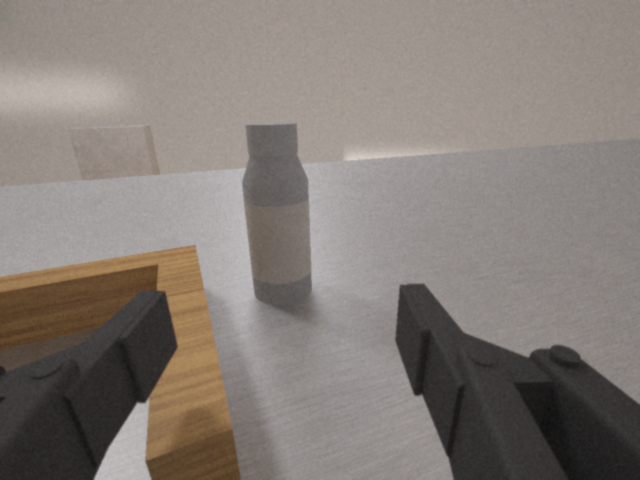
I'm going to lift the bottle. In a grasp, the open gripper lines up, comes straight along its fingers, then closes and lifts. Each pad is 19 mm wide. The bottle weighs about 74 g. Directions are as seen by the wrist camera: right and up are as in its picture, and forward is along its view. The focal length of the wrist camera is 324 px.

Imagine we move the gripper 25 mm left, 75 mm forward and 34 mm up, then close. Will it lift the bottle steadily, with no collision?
No

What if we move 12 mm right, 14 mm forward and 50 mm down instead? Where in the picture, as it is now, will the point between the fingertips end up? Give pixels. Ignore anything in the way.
[327, 457]

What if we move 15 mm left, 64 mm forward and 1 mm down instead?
[268, 287]
